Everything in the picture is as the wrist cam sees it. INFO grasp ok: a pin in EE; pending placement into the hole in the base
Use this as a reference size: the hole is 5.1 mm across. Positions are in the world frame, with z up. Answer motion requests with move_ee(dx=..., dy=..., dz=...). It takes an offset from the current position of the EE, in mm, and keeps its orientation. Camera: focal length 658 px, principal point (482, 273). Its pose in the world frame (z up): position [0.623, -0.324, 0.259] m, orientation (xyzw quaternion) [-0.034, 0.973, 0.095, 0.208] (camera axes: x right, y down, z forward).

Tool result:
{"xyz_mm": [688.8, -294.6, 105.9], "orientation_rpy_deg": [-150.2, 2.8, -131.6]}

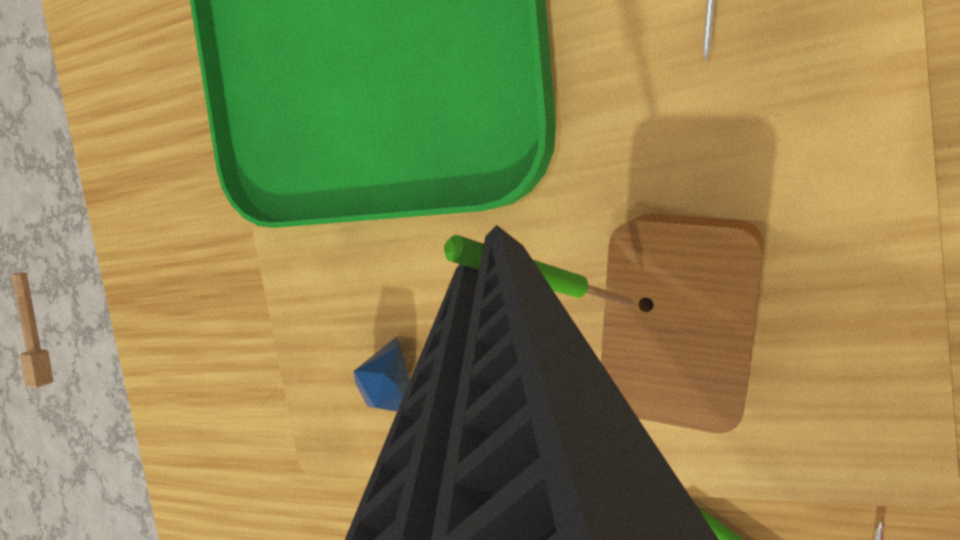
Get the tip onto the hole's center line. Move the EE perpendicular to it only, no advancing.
move_ee(dx=-2.0, dy=1.8, dz=0.0)
